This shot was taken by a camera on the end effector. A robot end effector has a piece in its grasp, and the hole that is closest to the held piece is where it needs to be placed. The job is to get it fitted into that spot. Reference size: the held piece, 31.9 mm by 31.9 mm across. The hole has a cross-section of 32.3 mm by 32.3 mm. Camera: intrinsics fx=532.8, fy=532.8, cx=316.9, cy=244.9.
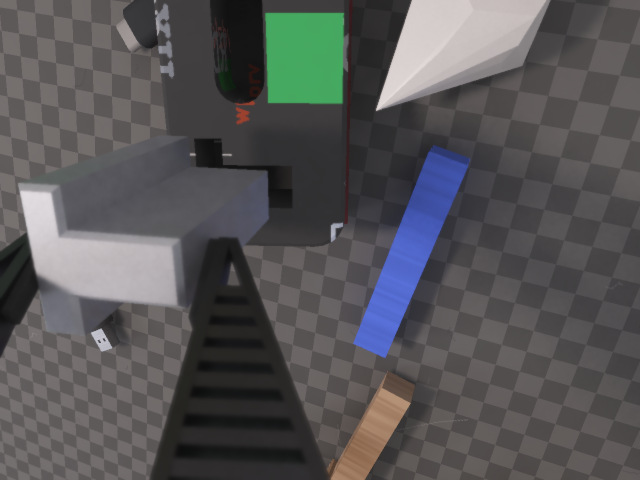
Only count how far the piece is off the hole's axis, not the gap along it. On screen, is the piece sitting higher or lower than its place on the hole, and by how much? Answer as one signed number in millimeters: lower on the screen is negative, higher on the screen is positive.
+4.5 mm
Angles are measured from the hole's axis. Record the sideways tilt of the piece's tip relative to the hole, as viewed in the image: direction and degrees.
Right, 8.0°
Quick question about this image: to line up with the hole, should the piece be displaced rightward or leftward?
It should be displaced rightward.
